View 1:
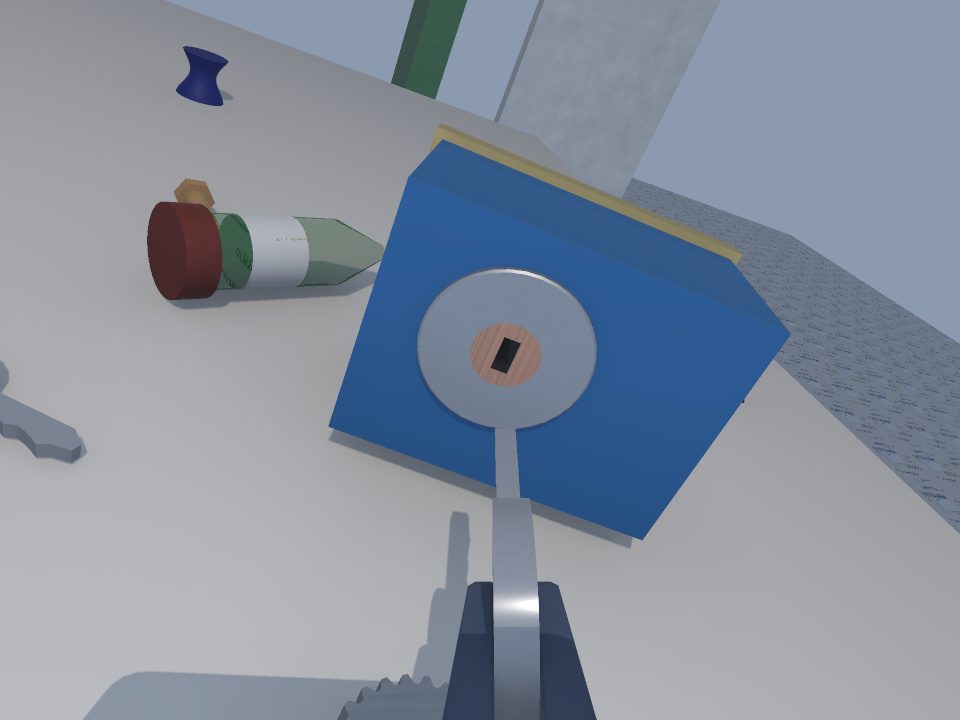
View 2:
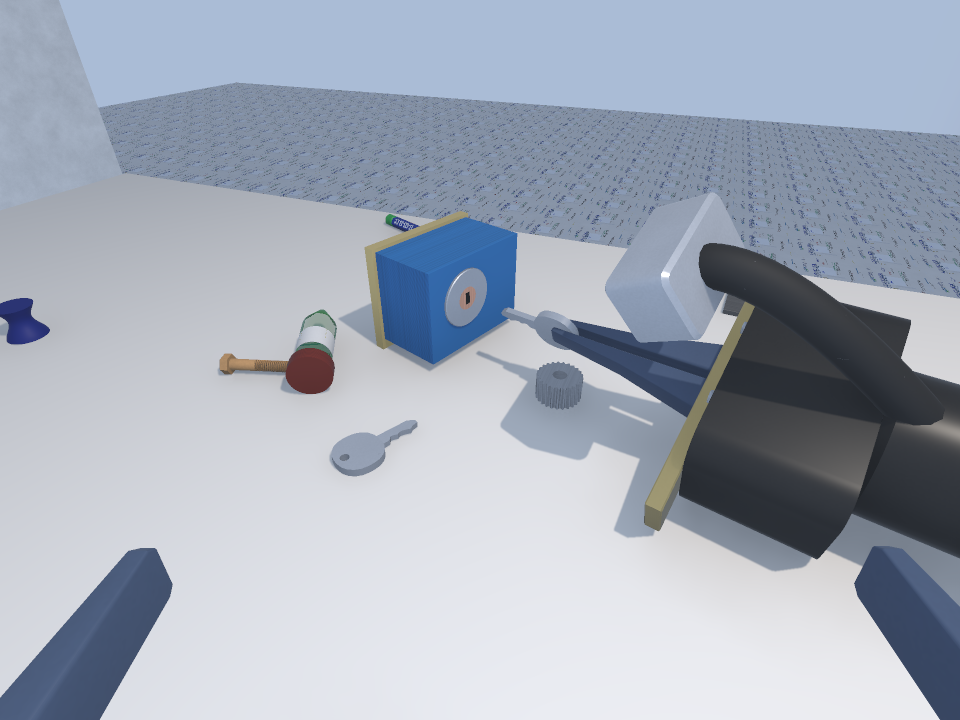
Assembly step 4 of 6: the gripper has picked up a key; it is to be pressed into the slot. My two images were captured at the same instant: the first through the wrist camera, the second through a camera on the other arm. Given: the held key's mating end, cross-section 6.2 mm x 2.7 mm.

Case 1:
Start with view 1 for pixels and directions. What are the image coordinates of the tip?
(504, 433)

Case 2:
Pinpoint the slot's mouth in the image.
(505, 355)

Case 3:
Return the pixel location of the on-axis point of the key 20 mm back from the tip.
(509, 541)

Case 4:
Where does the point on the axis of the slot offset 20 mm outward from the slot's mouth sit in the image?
(498, 421)

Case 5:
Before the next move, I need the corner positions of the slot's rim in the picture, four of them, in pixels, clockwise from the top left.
(504, 336), (521, 343), (506, 373), (490, 367)

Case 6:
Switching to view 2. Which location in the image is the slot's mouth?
(467, 298)

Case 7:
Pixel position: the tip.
(503, 311)

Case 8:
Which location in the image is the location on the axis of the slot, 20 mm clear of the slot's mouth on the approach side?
(498, 311)

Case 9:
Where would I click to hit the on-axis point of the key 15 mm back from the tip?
(529, 321)

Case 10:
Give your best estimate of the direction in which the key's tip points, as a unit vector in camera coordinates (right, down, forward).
[-0.81, -0.33, 0.48]

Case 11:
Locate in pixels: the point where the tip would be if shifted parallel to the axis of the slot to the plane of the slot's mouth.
(469, 297)

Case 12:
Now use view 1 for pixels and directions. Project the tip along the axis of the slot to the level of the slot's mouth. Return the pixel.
(511, 359)

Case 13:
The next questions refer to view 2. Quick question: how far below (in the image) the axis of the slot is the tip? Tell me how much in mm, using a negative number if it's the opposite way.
-0.5

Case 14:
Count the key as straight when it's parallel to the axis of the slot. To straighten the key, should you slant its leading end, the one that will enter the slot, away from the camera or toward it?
away

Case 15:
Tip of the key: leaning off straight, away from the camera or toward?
Toward

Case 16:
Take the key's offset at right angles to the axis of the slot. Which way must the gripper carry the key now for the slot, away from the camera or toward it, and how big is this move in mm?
Toward the camera, 1.1 mm.

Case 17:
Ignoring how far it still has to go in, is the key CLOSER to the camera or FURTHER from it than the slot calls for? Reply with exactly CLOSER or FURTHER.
FURTHER

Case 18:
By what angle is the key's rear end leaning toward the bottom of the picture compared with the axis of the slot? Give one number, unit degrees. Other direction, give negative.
-3

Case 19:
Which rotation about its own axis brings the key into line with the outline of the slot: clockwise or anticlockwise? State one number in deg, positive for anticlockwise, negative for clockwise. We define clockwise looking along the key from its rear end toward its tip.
-22

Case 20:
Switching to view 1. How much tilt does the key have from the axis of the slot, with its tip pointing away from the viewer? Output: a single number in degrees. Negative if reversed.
-1

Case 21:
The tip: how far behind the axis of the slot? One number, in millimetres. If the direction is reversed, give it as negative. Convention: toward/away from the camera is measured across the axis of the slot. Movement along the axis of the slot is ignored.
0.6

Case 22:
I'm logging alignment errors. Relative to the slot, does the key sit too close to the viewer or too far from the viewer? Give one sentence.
It sits too far from the viewer.
